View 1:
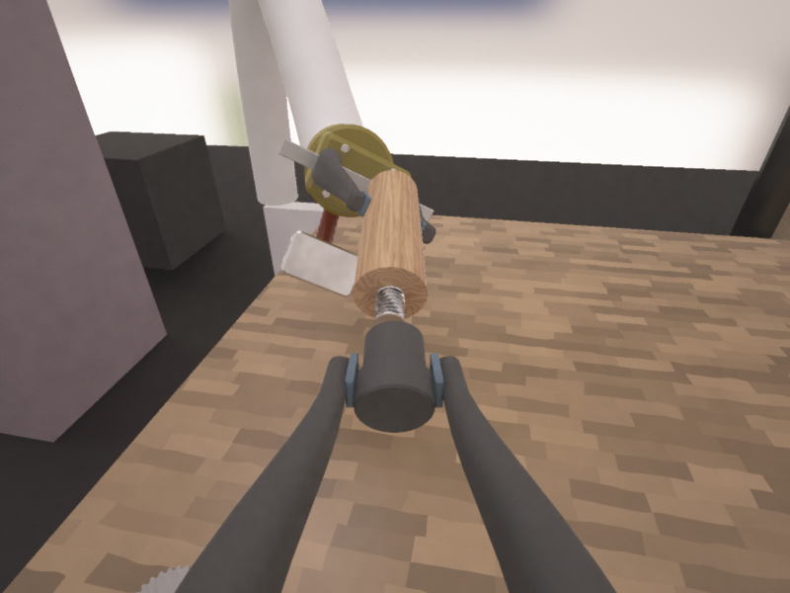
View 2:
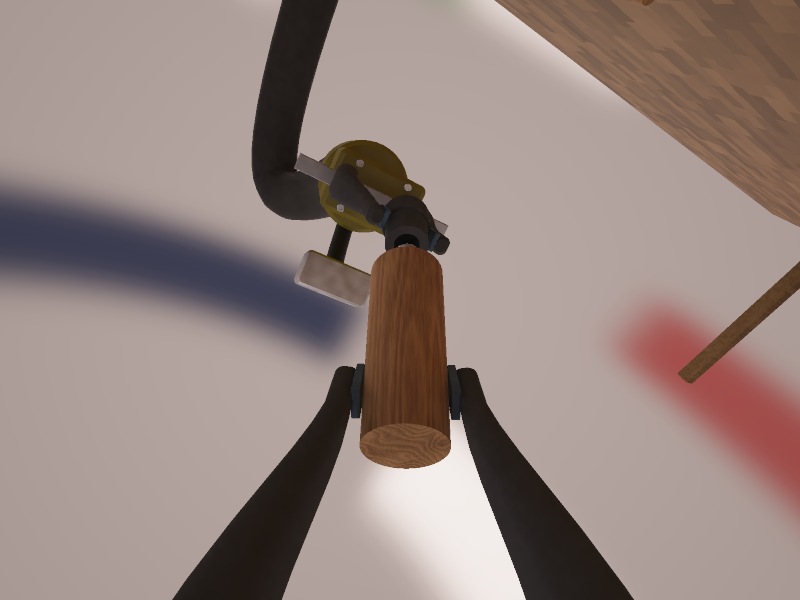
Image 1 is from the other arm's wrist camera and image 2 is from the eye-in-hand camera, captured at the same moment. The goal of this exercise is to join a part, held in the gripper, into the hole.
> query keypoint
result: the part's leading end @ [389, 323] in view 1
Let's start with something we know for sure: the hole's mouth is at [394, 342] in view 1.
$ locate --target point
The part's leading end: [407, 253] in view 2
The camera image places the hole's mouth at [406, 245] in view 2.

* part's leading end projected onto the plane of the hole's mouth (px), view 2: [406, 239]
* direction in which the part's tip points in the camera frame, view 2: [0.02, -0.69, 0.72]
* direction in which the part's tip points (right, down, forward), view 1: [-0.01, 0.71, -0.70]
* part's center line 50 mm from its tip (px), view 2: [406, 358]

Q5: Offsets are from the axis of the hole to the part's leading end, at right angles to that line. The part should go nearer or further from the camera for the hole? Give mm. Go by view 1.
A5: Nearer, 2.2 mm.
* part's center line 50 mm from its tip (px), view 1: [391, 230]
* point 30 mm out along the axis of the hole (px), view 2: [408, 291]

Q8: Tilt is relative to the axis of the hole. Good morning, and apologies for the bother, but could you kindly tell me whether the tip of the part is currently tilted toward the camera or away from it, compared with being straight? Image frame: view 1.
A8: Away

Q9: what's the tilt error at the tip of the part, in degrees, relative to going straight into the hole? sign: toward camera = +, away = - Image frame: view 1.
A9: -4°

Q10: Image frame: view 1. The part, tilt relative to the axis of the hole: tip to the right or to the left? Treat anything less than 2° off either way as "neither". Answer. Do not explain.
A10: neither

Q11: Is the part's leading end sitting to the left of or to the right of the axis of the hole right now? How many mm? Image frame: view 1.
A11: left, 1.4 mm
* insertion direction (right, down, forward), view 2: [-0.01, -0.64, 0.77]
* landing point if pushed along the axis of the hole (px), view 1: [389, 347]
